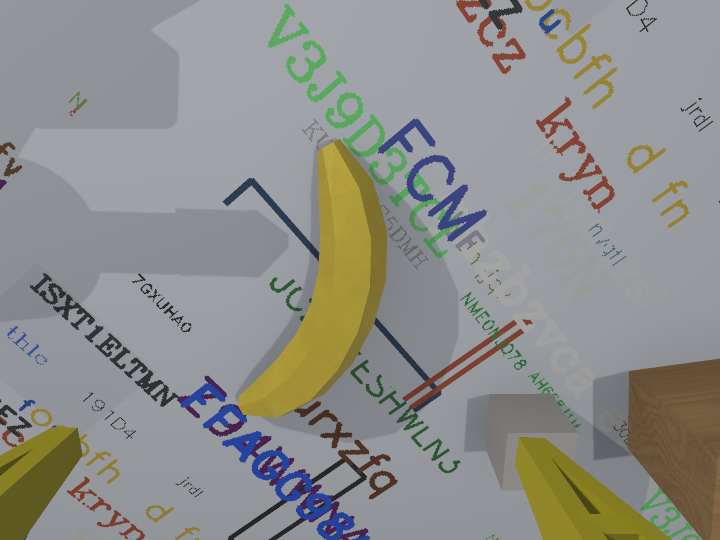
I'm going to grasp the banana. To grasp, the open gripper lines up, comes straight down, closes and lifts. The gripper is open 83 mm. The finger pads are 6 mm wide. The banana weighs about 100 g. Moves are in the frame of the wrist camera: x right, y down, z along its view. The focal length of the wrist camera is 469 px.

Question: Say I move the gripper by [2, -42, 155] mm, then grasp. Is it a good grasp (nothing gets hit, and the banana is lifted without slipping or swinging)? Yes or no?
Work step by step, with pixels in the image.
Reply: Open fingertips: [261, 252] and [420, 256]
Their height above the table: 10 mm
Way in: clear.
The fingers overlap it by 20 mm from their tips.
Width at the pads: 34 mm
Once gripped, the pads press on it head-on.
Weight: about 100 g
Center of mass: [328, 308], 31 mm horizontally from the middle of where it's gripped
The pads can hold that.
Answer: Yes

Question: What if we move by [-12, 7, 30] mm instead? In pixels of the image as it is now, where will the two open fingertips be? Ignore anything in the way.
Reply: [104, 424] and [429, 431]
